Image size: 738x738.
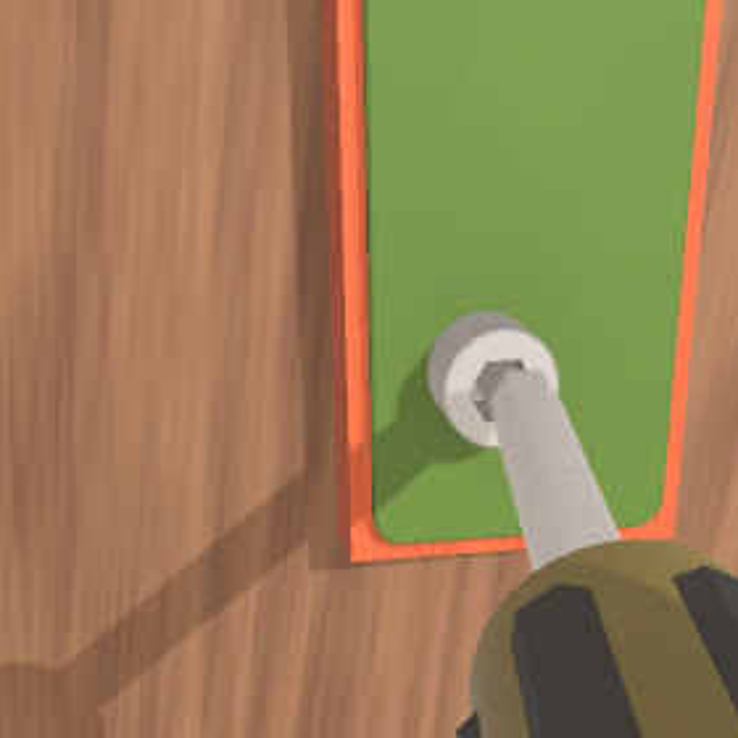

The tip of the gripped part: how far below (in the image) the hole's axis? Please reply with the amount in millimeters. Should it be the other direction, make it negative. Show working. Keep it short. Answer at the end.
Tip at (522, 399), hole at (502, 390)
Gap along the axis ≈ 9.8 mm
Pushed straight in, it lands at (503, 378)
Its miss has a component of 12.2 px up in the image
Scale that way ≈ 8.05 px/mm
Offset = 12.2 / 8.05 = 1.5 mm
Answer: -1.5

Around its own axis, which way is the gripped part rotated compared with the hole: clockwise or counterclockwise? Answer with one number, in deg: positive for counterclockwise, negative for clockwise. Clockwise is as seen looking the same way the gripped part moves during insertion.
-1

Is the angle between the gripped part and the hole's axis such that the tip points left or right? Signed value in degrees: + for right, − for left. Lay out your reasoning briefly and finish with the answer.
Tip at (522, 399)
50 mm back along its center line: (573, 545)
If it were straight, that would be at (661, 548)
The difference has a component of 86.0 px left
At about 10.81 px/mm, that's 86.0 / 10.81 = 8.0 mm
Its tail end leans asin(8.0 / 50) = 9° that way, so its tip points right
Answer: 9

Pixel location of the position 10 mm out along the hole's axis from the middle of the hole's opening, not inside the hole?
(522, 412)
